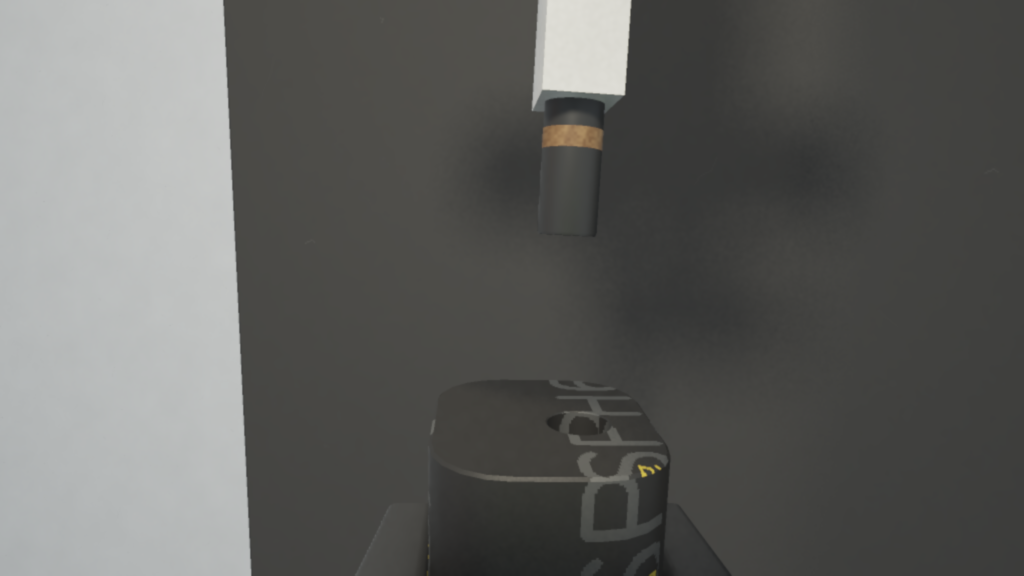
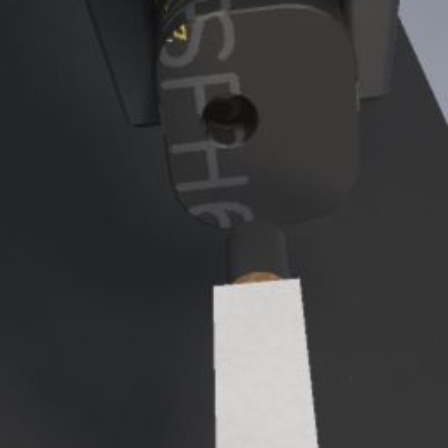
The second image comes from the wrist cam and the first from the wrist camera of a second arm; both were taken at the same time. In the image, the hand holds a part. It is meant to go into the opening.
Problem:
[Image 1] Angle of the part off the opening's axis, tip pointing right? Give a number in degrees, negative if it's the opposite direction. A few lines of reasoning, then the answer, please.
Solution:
Tip at [566, 235]
20 mm back along its center line: [577, 64]
If it were straight, that would be at [573, 60]
The difference has a component of 3.4 px right
At about 8.67 px/mm, that's 3.4 / 8.67 = 0.4 mm
Its tail end leans asin(0.4 / 20) = 1° that way, so its tip points left
Answer: -1
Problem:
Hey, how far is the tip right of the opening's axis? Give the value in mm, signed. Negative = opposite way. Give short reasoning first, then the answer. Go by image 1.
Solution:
Tip at [566, 235], opening at [578, 422]
Gap along the axis ≈ 21.2 mm
Pushed straight in, it lands at [559, 404]
Its miss has a component of 19.8 px left
Scale that way ≈ 8.35 px/mm
Offset = 19.8 / 8.35 = 2.4 mm
Answer: -2.4
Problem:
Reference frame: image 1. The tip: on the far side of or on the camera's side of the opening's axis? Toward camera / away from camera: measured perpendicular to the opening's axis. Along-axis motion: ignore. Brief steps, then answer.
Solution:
Image 1: tip at [566, 235], opening at [578, 422]
Image 2: tip at [255, 243], opening at [229, 120]
Let g be the gap along the axis, d the offset away from image 1's camera, and s the offset to the right in image 1
s ≈ -2.4 mm
In image 1 it looks 21.8 mm out along the axis: 0.94 g + 0.35 d + 0.01 s = 21.8
In image 2 it looks 14.5 mm out along the axis: 0.42 g + 0.9 d - 0.13 s = 14.5
Solving: g = 21.0 mm, d = 6.0 mm
Answer: far side
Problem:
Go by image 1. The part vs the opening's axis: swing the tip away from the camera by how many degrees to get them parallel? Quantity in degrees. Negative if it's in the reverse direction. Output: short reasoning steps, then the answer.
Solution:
If it were straight, the part would be seen about 85° from end-on
It's seen about 90° from end-on
Its tail end leans 90 - 85 = 5° away from the camera, so its tip points towards the camera
Answer: 5
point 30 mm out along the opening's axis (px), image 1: [590, 159]
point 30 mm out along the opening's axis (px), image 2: [242, 239]
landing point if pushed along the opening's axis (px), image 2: [245, 161]
